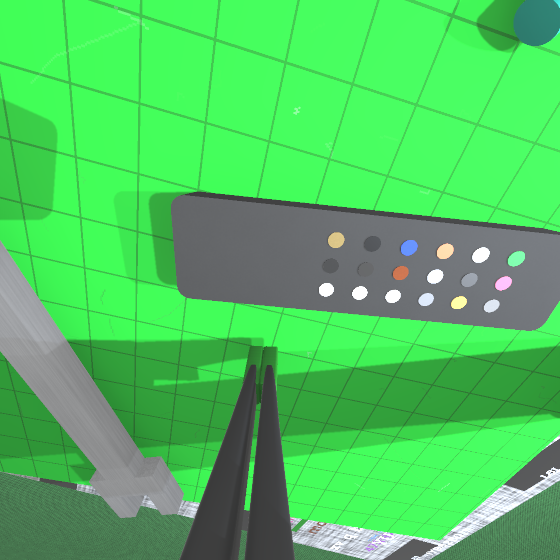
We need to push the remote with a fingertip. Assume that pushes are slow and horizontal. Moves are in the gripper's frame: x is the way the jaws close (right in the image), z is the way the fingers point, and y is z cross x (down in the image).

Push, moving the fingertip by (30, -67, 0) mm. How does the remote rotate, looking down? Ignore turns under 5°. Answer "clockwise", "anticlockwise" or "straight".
clockwise
